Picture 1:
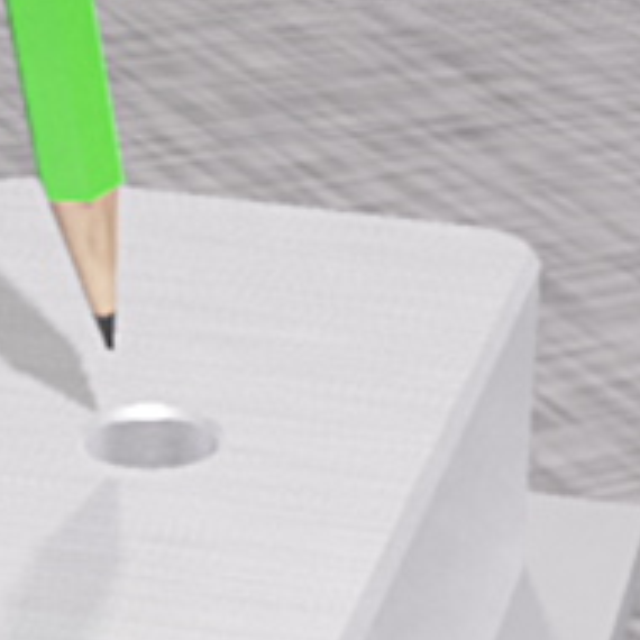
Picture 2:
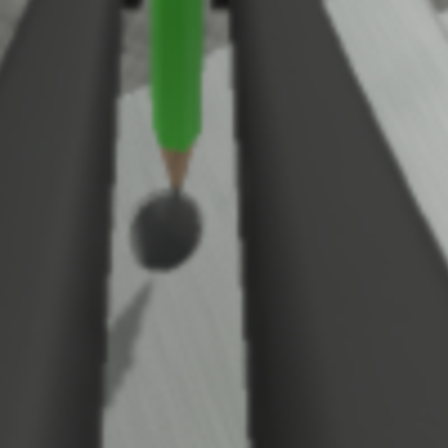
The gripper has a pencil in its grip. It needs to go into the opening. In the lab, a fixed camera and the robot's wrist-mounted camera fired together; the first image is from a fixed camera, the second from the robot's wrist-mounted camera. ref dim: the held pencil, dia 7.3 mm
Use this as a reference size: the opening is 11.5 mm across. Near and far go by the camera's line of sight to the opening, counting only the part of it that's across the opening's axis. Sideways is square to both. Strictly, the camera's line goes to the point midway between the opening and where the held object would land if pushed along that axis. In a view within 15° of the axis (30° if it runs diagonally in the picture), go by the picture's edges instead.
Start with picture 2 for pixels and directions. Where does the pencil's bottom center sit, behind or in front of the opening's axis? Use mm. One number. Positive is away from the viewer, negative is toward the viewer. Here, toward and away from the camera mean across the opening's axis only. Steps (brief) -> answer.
Picture 2: bottom at (176, 196), opening at (163, 230)
Picture 1: bottom at (110, 348), opening at (151, 437)
Let g be the gap along the axis, d the offset away from picture 2's camera, and s the offset to the right in picture 2
s ≈ 3.9 mm
In picture 2 it looks 2.9 mm out along the axis: 0.54 g + 0.84 d - 0.01 s = 2.9
In picture 1 it looks 7.5 mm out along the axis: 0.91 g - 0.09 d - 0.41 s = 7.5
Solving: g = 9.7 mm, d = -2.8 mm
=> -2.8
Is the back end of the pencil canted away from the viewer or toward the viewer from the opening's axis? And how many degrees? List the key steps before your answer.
Bottom at (176, 196)
30 mm back along its center line: (176, 72)
If it were straight, that would be at (123, 75)
The difference has a component of 18.7 px toward the viewer
At about 6.23 px/mm, that's 18.7 / 6.23 = 3.0 mm
Its back end leans asin(3.0 / 30) = 6° that way, so its bottom points away from the viewer
=> toward, 6°
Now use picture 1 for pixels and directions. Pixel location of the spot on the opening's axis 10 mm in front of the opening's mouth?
(152, 331)
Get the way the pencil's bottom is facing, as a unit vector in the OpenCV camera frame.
[0.04, 0.83, 0.55]
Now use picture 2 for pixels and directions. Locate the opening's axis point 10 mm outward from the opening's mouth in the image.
(146, 193)
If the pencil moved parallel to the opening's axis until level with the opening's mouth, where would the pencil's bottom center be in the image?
(192, 232)
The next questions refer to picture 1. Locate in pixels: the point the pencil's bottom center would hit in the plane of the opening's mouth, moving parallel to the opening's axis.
(110, 452)
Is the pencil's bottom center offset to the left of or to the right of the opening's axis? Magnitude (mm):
left, 3.5 mm
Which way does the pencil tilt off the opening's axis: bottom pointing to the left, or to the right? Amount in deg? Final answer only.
right, 8°
